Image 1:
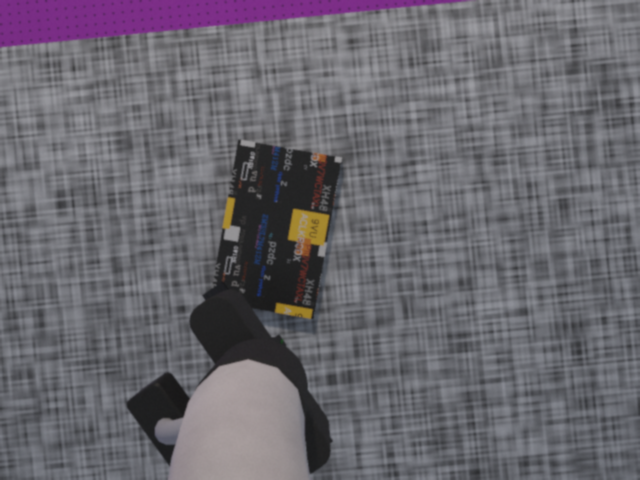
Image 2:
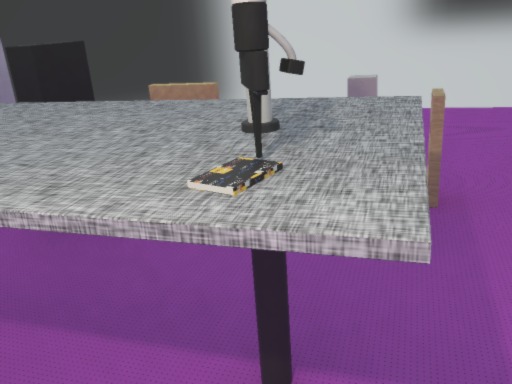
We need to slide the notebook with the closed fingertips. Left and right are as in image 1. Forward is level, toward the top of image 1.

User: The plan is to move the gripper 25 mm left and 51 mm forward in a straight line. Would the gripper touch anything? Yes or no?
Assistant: Yes
